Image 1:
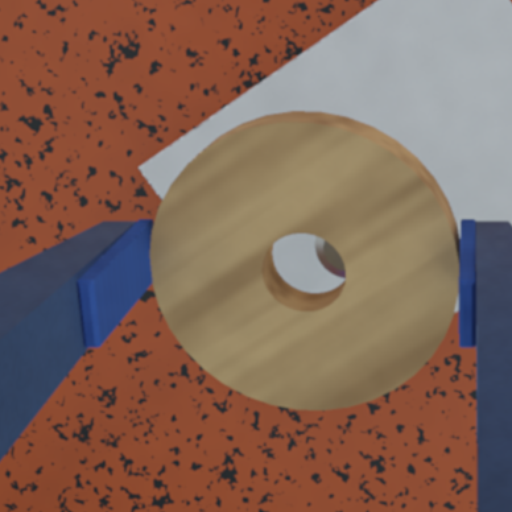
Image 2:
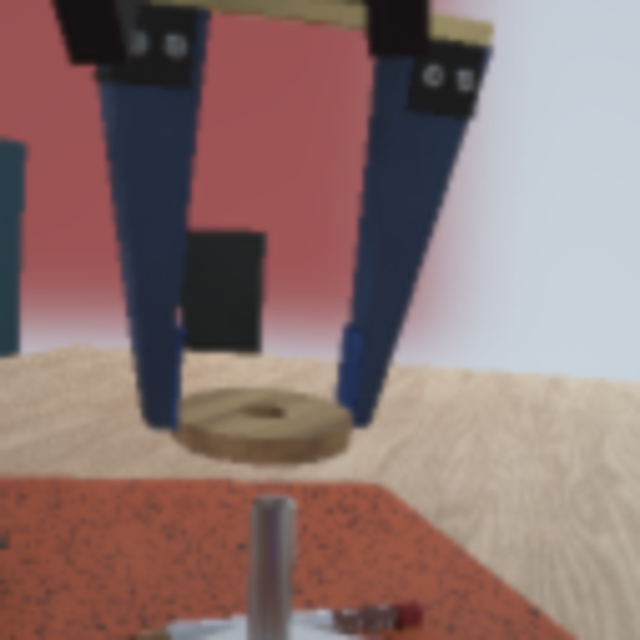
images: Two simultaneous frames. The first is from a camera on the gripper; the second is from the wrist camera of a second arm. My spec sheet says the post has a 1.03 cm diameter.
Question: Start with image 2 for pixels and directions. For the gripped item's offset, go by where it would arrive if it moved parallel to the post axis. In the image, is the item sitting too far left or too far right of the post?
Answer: Left
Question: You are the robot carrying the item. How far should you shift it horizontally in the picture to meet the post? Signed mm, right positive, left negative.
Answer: +3.5 mm
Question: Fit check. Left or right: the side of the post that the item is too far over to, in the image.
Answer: Left
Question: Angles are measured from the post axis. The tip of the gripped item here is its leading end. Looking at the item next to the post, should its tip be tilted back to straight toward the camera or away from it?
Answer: Its tip should be tilted back toward the camera.
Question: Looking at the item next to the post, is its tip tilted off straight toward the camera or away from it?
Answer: Its tip is tilted off away from the camera.
